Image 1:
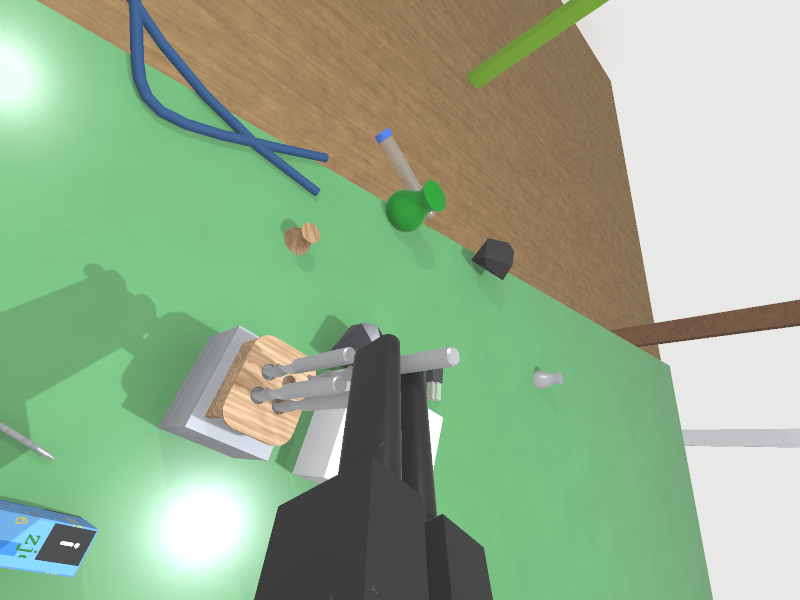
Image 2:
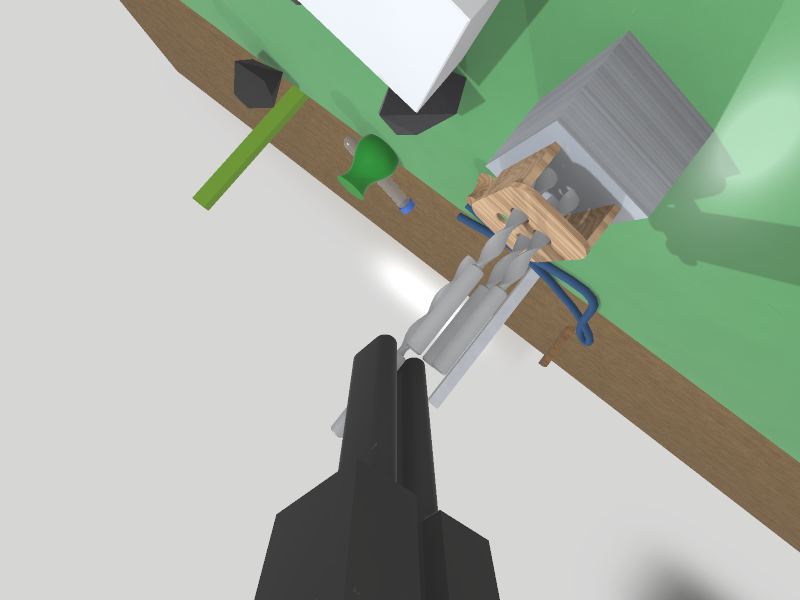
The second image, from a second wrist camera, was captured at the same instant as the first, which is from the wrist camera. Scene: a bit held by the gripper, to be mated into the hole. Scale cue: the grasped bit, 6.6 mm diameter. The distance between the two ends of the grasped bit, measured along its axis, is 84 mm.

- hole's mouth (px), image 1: [289, 383]
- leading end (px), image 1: [312, 379]
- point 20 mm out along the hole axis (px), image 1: [312, 379]
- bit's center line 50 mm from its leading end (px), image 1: [384, 367]
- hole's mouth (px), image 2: [504, 220]
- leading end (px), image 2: [473, 260]
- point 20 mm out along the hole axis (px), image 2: [473, 258]
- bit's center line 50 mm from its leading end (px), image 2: [393, 361]
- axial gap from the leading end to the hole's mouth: 20.7 mm
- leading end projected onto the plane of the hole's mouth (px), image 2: [505, 220]
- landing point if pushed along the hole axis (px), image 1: [288, 383]
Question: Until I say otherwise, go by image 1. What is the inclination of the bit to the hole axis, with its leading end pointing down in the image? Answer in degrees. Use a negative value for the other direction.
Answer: 0
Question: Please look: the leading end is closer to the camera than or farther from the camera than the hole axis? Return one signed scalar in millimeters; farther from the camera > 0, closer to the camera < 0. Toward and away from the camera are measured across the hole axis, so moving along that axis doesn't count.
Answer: -0.4
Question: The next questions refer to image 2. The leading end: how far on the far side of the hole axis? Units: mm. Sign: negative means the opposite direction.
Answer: -0.3
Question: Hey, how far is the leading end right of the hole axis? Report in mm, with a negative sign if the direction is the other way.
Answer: 0.3
